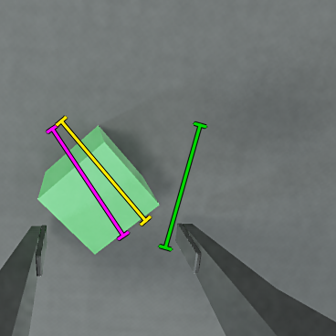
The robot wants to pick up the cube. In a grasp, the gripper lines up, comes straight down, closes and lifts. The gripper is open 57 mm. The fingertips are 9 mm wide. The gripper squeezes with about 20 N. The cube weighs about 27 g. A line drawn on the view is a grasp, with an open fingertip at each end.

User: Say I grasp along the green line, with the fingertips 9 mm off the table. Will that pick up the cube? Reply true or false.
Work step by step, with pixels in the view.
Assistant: Open fingertips: (165, 247) and (200, 125)
Way in: clear.
Between the pads: nothing. They close 11 mm to the side of it.
Answer: false
